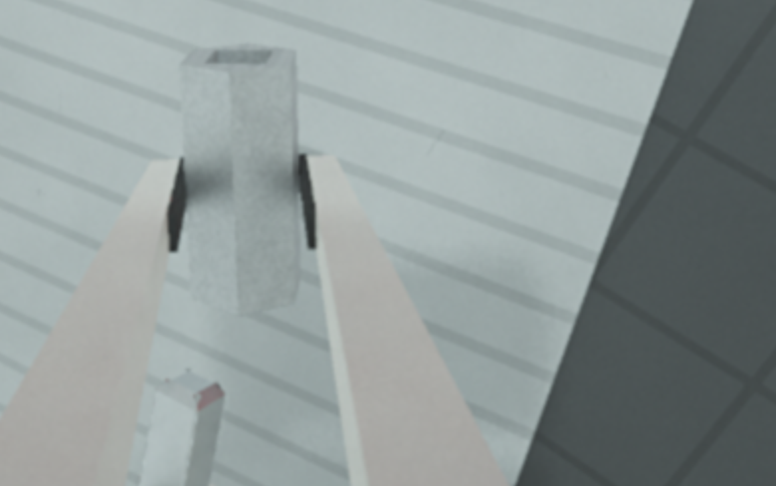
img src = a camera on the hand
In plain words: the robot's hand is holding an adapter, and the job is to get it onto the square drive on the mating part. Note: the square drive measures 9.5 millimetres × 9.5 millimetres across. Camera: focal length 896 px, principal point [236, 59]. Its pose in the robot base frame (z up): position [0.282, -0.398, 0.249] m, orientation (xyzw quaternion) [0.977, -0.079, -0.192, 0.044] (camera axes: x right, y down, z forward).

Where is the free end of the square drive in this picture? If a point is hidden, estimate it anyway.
[192, 381]

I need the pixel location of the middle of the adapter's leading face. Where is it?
[247, 287]

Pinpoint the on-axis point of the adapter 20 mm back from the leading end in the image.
[243, 177]

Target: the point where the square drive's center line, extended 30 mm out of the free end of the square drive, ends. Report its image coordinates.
[221, 221]

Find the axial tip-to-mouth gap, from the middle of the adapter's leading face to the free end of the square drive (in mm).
20.5

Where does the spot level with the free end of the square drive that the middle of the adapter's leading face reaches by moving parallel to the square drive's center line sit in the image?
[226, 398]

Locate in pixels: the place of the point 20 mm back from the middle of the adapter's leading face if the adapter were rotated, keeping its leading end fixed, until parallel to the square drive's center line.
[267, 175]

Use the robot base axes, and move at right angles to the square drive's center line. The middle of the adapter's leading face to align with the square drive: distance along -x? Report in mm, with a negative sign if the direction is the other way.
+6.8

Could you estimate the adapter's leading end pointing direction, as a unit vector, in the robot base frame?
[-0.19, -0.97, -0.11]

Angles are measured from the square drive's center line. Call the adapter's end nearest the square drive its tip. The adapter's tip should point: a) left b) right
a

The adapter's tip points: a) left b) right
b

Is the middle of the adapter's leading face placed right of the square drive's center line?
Yes

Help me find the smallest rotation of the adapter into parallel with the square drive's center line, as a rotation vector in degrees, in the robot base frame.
[-10, 3, -9]

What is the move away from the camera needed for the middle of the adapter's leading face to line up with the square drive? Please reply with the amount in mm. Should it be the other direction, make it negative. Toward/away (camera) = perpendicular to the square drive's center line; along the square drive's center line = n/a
+3.5

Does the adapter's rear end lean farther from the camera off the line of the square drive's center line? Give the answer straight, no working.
No

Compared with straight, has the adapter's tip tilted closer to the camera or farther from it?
Farther from the camera.

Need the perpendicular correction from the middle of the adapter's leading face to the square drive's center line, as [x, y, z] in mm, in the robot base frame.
[-6.8, 2.4, -1.4]

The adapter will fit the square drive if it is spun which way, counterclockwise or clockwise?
clockwise
